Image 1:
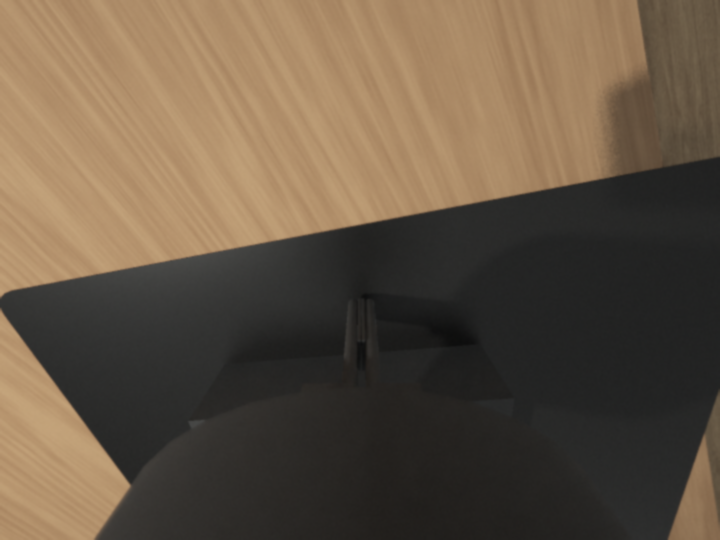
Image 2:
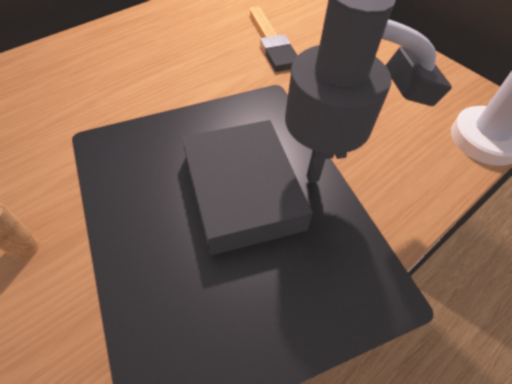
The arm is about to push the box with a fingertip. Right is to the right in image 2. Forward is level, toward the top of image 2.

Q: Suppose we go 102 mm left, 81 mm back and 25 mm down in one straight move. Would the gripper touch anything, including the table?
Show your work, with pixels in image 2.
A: Path of the gripper's tip: [312, 178] to [222, 249]
Height above the table: 7 mm to -18 mm
After 25 mm, a finger hits the box at [295, 177].
Answer: Yes
